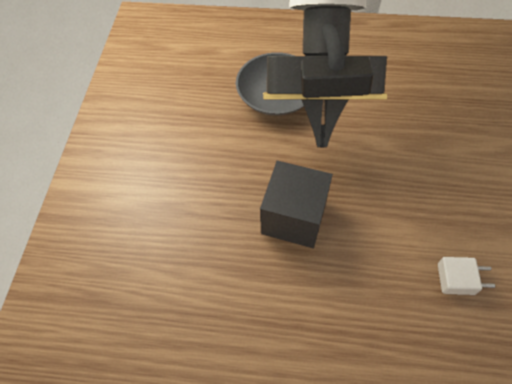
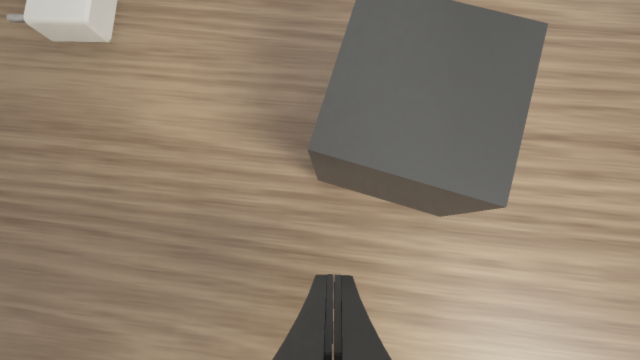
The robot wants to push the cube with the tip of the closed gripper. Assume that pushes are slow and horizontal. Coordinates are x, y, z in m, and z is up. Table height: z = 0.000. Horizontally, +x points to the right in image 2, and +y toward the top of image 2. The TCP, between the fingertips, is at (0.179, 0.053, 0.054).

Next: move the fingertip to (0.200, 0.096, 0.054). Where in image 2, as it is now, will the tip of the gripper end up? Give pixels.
(396, 149)

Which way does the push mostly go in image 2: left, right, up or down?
up

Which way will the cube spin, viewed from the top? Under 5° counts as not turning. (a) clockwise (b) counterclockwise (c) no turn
c

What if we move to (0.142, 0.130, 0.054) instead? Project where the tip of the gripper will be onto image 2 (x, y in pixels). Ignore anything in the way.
(232, 62)

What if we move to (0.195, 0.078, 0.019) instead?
(371, 211)

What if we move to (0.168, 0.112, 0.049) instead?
(303, 112)
